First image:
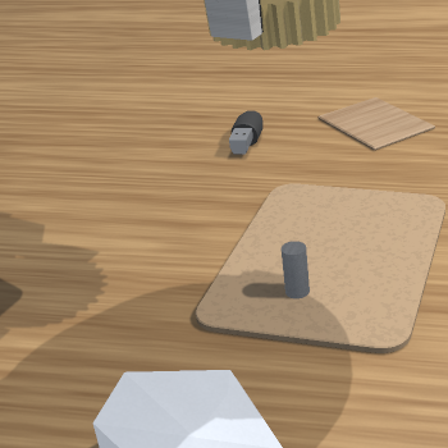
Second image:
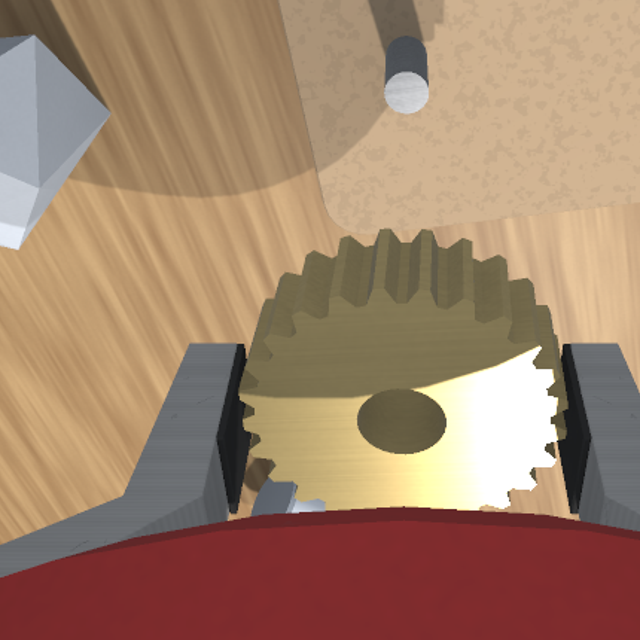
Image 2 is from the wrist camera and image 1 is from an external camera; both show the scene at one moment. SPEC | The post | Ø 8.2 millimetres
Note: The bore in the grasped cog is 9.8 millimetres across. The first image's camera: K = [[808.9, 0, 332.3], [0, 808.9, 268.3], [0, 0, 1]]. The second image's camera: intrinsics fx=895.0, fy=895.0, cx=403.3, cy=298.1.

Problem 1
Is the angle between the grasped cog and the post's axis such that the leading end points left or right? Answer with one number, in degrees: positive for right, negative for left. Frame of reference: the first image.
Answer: 2
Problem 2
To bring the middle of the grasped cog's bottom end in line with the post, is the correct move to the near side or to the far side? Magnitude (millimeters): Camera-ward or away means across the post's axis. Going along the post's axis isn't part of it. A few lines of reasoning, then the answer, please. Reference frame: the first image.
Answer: The first image: leading end at [275, 25], post at [293, 247]
The second image: leading end at [405, 357], post at [406, 93]
Let g be the gap along the axis, d the offset away from the first image's camera, and s the offset to the right in the first image
s ≈ 0.5 mm
In the first image it looks 60.9 mm out along the axis: 0.84 g + 0.54 d = 60.9
In the second image it looks -0.3 mm across the axis (right is positive): 0.89 d + 0.46 s = -0.3
Solving: g = 72.9 mm, d = -0.6 mm
Answer: Far side, 0.6 mm
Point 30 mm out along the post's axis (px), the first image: [286, 165]
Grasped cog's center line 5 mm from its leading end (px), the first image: [272, 6]
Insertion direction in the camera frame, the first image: [0.05, 0.82, 0.57]
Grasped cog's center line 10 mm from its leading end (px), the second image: [402, 415]
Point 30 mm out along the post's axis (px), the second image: [407, 173]
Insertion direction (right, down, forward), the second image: [0.00, -0.60, 0.80]
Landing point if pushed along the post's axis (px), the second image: [405, 96]
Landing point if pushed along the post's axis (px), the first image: [295, 248]
